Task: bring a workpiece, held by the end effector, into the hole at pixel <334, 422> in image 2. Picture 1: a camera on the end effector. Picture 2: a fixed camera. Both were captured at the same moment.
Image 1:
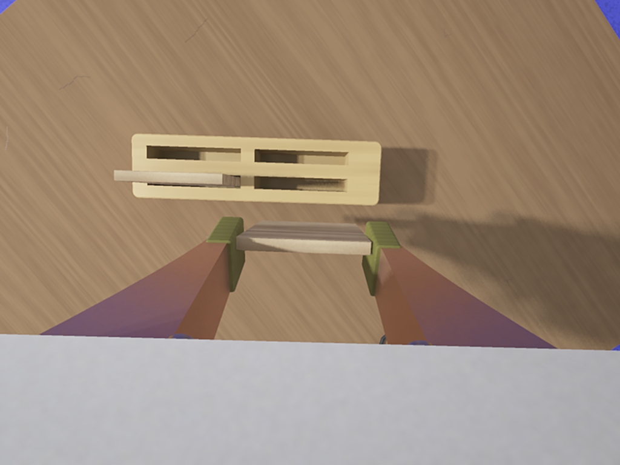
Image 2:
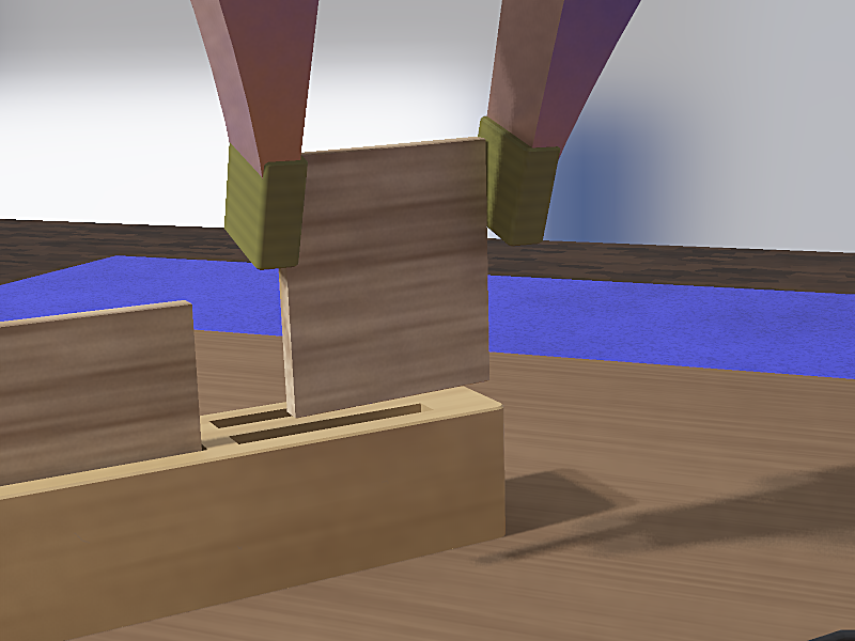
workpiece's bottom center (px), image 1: (308, 226)
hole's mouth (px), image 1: (300, 184)
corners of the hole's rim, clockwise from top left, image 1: (254, 175), (347, 178), (347, 192), (253, 189)
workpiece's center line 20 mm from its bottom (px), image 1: (306, 232)
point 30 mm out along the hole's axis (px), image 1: (298, 181)
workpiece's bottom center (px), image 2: (391, 396)
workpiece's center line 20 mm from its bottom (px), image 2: (387, 297)
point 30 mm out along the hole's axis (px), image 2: (328, 283)
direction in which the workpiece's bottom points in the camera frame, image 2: [0.03, 0.97, 0.26]
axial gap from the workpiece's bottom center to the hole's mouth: 10 mm
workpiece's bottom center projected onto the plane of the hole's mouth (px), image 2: (393, 443)
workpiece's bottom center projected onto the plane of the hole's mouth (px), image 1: (308, 224)
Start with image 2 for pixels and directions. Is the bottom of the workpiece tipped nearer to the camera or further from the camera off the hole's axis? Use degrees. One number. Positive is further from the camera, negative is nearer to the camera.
2
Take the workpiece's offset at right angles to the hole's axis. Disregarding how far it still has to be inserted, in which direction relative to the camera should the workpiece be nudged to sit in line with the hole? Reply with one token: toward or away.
away
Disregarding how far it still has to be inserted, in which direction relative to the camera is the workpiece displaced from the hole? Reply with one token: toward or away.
toward
